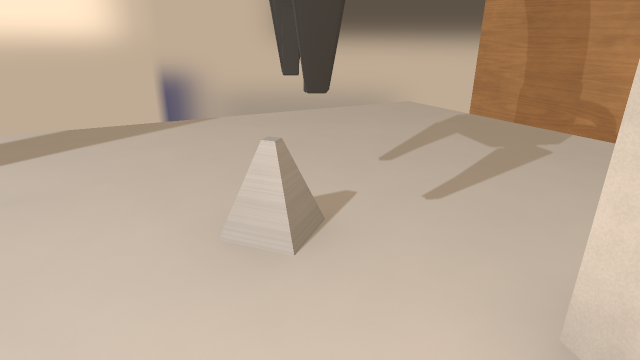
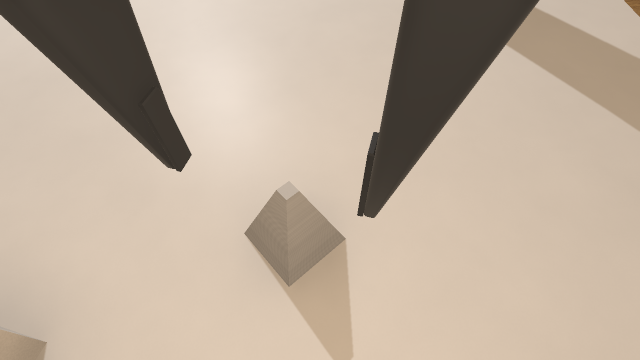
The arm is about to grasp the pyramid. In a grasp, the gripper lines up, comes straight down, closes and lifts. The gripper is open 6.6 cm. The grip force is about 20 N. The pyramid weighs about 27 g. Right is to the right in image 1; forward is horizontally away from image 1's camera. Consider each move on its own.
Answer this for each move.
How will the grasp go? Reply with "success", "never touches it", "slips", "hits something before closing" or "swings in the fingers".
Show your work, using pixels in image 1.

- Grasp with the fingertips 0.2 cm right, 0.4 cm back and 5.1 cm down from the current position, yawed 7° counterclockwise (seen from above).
Open fingertips: (288, 170) and (328, 219)
Their height above the table: 2.1 cm
Way in: clear.
The fingers overlap it by 1.5 cm from their tips.
They meet a corner or a slope.
That's too steep for friction to hold.
Answer: slips

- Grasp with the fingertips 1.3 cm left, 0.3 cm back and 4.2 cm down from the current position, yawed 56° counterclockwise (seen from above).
Open fingertips: (217, 164) and (338, 182)
Their height above the table: 3.0 cm
Way in: clear.
The fingers overlap it by 1.7 cm from their tips.
Width at the pads: 1.8 cm
Once gripped, the pads press on it about 20° from head-on.
Weight: about 27 g
Center of mass: (273, 203), 0.1 cm horizontally from the middle of where it's gripped
The pads can hold that.
Answer: success

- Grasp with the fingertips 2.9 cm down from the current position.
Open fingertips: (291, 129) and (314, 165)
Their height above the table: 4.3 cm
Way in: clear.
Between the pads: nothing. They close 0.3 cm to the side of it.
Answer: never touches it

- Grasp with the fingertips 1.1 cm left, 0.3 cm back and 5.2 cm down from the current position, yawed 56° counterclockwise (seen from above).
Open fingertips: (223, 182) and (343, 203)
Their height above the table: 2.0 cm
Way in: clear.
The fingers overlap it by 2.7 cm from their tips.
Width at the pads: 2.5 cm
Once gripped, the pads press on it about 20° from head-on.
Weight: about 27 g
Center of mass: (273, 203), 0.1 cm horizontally from the middle of where it's gripped
The pads can hold that.
Answer: success

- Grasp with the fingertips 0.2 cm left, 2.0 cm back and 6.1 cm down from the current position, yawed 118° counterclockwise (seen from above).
Open fingertips: (228, 247) and (346, 205)
Their height above the table: 1.1 cm
Way in: clear.
The fingers overlap it by 1.2 cm from their tips.
They meet a corner or a slope.
That's too steep for friction to hold.
Answer: slips

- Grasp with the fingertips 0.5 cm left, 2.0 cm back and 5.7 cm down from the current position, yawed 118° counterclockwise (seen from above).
Open fingertips: (220, 238) and (341, 198)
Their height above the table: 1.5 cm
Way in: clear.
The fingers overlap it by 1.2 cm from their tips.
They meet a corner or a slope.
That's too steep for friction to hold.
Answer: slips

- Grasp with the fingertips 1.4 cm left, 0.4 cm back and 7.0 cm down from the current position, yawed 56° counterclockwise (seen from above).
Open fingertips: (219, 214) and (335, 238)
Their height above the table: 0.2 cm
Way in: clear.
The fingers overlap it by 4.4 cm from their tips.
Width at the pads: 3.7 cm
Once gripped, the pads press on it about 20° from head-on.
Weight: about 27 g
Center of mass: (273, 203), 0.1 cm horizontally from the middle of where it's gripped
The pads can hold that.
Answer: success

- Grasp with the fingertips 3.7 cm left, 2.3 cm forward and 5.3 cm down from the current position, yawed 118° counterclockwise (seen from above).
Open fingertips: (178, 188) and (286, 163)
Their height above the table: 2.0 cm
Way in: clear.
Between the pads: nothing. They close 1.3 cm to the side of it.
Answer: never touches it
